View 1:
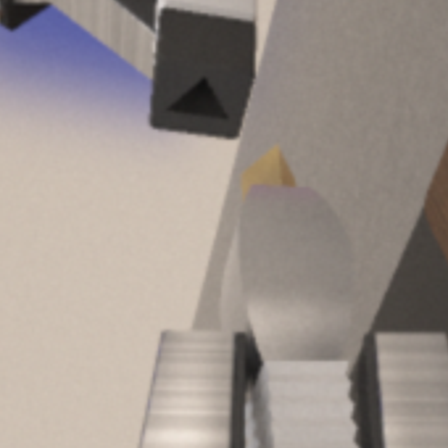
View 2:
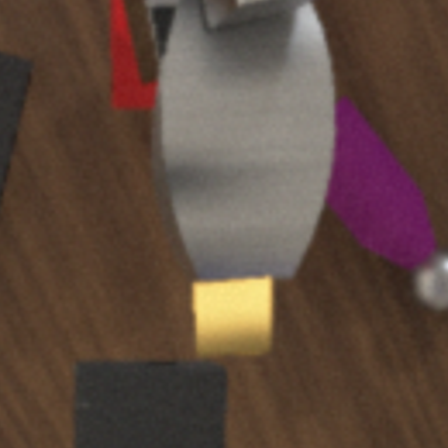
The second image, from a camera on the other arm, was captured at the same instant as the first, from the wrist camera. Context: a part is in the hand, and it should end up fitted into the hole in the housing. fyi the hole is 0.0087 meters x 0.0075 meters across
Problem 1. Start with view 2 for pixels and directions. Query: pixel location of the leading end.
(241, 354)

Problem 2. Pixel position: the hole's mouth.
(148, 362)

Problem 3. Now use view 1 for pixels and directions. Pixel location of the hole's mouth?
(200, 103)

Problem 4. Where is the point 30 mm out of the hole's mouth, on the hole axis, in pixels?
(190, 306)

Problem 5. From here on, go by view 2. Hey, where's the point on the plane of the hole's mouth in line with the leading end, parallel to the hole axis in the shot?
(241, 358)

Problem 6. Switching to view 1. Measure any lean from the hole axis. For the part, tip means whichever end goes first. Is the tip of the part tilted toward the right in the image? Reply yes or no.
no

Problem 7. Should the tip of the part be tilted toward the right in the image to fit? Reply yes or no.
yes

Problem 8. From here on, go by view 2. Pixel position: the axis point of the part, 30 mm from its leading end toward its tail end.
(235, 48)

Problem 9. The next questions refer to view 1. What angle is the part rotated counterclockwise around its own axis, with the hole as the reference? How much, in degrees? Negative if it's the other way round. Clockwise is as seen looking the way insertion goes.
1

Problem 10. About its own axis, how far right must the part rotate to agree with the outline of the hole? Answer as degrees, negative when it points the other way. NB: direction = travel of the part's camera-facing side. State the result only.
1

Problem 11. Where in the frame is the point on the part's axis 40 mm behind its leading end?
(295, 418)

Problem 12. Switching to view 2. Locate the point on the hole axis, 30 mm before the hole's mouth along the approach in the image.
(155, 14)

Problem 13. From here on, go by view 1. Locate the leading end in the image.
(271, 164)

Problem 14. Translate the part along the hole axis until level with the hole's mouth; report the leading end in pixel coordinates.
(271, 162)

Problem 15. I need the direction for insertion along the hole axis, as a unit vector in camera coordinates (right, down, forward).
[0.01, -0.94, 0.35]

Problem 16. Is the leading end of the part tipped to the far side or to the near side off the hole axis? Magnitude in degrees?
Far side, 3 degrees

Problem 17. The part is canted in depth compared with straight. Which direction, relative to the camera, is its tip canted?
Away from the camera

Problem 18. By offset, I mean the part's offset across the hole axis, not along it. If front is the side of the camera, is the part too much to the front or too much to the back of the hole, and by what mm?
Too much to the back, 12.2 mm.

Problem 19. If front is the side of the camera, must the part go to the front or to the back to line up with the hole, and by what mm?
To the front, 12.2 mm.

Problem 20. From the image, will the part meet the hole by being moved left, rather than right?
Yes

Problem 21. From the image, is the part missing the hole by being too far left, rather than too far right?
No

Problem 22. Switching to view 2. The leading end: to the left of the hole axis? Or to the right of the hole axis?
Right

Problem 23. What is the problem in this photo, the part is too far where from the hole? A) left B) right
B

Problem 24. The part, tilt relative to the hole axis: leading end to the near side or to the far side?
Near side

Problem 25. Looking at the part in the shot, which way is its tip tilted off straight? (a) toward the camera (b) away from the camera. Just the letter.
a
